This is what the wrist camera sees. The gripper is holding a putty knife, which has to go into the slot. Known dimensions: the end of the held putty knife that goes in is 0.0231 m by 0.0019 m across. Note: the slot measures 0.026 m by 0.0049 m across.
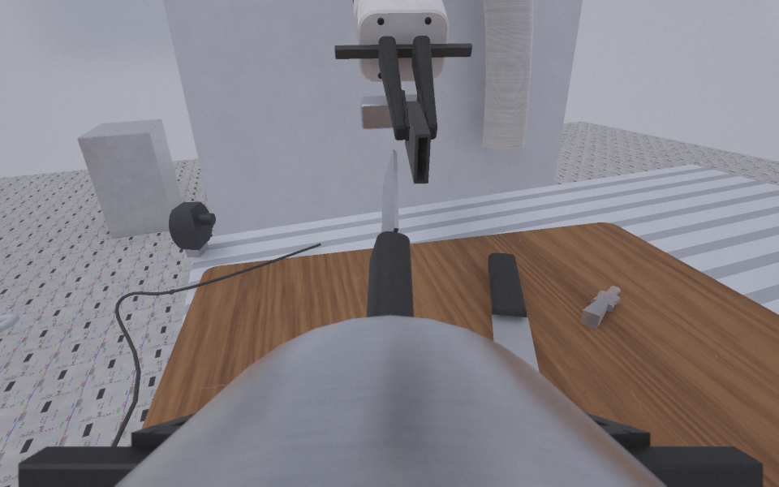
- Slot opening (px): x=422, y=160
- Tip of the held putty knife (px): x=389, y=163
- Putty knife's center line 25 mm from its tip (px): x=389, y=189
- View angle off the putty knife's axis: 31°
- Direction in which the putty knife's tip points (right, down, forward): [0.00, -0.66, 0.75]
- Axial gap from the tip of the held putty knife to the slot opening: 3.4 mm
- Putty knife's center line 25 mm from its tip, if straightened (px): x=392, y=185
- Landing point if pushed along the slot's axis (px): x=389, y=160
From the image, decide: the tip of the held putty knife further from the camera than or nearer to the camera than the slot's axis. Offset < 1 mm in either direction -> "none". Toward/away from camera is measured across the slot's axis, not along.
Nearer
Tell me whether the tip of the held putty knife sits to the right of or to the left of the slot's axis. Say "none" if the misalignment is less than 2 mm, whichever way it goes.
Left
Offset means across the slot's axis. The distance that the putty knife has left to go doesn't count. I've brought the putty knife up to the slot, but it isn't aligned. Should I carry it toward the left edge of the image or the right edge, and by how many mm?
The right edge, 17.8 mm
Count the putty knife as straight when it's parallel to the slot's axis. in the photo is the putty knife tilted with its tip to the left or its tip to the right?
right
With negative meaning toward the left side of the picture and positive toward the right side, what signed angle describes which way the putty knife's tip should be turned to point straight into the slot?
-5°
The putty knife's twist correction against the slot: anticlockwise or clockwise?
The twist correction is anticlockwise.
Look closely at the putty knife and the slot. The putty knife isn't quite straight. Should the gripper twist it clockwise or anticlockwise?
anticlockwise
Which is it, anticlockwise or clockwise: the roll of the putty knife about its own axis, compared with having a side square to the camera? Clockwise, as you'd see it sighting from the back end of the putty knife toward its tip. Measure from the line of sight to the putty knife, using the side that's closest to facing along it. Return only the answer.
Clockwise
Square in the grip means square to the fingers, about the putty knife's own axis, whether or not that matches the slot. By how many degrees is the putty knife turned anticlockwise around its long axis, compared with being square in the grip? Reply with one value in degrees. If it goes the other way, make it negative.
-15
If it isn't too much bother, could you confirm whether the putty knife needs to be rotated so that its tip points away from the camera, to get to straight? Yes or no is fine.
Yes
